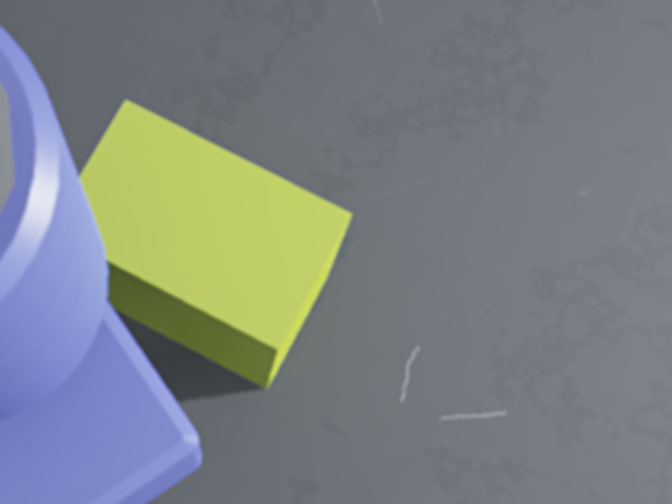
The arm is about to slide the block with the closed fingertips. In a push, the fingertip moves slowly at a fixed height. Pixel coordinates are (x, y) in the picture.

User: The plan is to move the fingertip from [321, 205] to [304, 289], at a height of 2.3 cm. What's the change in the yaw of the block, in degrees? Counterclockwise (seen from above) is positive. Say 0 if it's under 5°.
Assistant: -27
